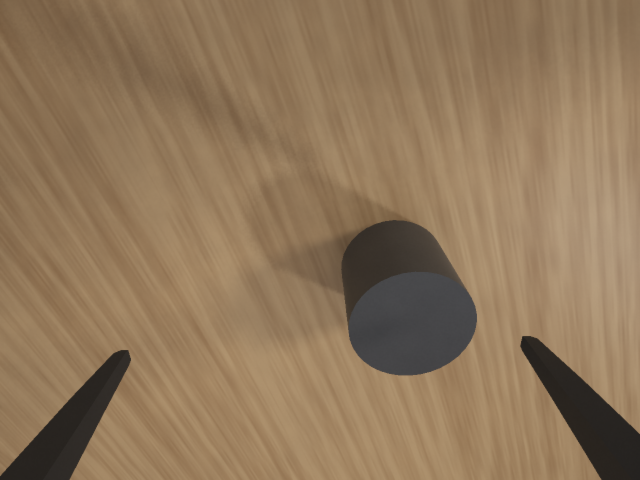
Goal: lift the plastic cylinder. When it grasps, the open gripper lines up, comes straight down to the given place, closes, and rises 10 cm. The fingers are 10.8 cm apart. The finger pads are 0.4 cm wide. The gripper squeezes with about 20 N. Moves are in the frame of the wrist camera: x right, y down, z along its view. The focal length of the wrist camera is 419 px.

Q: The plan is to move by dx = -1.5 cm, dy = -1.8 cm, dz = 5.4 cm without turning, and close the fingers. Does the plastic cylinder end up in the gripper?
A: No
